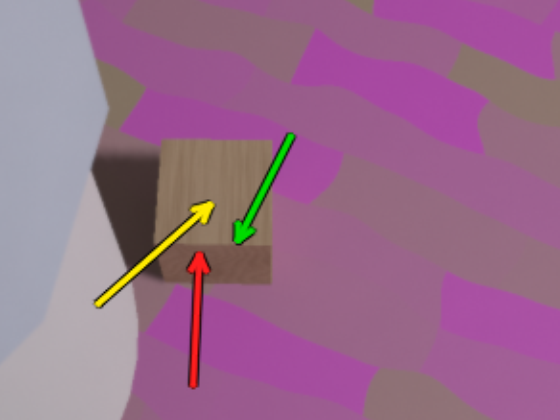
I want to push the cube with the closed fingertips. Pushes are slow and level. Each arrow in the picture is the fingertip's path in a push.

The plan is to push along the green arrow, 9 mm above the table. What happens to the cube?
It slides, and turns clockwise by about 40° (seen from above).
